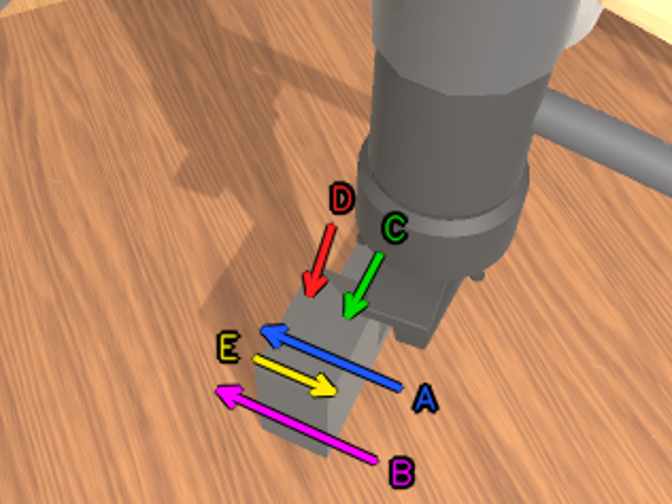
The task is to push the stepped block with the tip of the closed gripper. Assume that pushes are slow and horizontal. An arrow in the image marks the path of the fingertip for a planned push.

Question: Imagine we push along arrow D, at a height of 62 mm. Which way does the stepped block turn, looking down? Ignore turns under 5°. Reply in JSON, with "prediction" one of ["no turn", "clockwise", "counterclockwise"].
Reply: {"prediction": "counterclockwise"}
